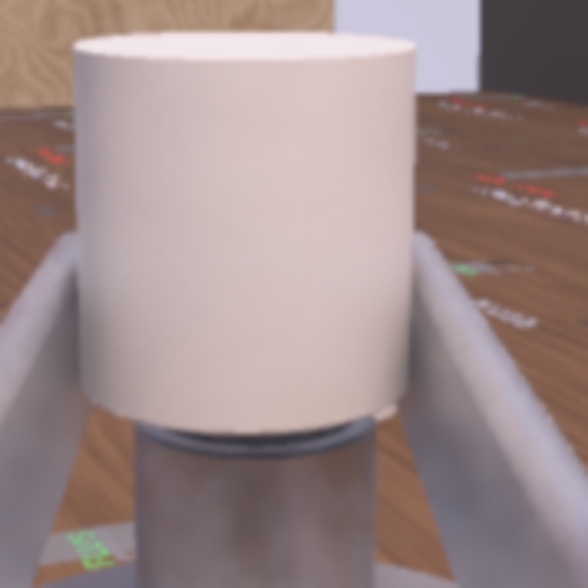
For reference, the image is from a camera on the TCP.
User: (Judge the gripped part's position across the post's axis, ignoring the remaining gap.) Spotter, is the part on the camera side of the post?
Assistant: Yes
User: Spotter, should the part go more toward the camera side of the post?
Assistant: No
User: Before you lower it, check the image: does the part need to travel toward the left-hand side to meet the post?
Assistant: No
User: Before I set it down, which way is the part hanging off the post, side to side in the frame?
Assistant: Left
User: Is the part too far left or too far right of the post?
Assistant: left
